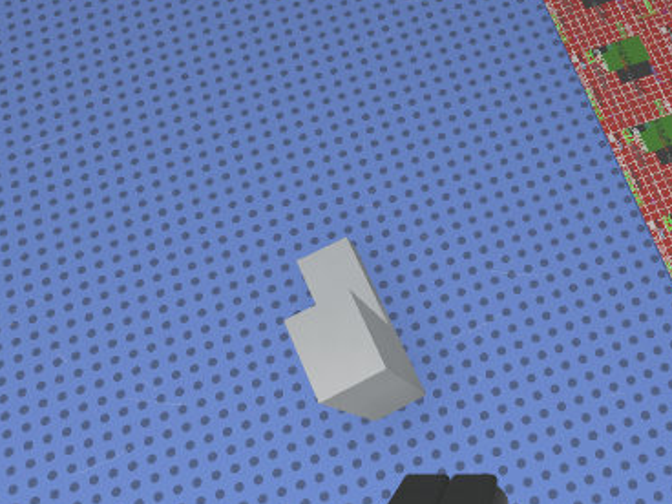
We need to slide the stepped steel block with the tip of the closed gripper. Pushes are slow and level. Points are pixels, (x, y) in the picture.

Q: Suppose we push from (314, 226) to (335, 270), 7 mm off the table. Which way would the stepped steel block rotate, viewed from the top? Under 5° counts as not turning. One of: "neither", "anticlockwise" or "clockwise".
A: neither

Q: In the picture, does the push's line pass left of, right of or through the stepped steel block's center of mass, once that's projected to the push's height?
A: Through it

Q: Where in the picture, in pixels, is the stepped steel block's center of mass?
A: (359, 346)

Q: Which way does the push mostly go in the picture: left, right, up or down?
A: down
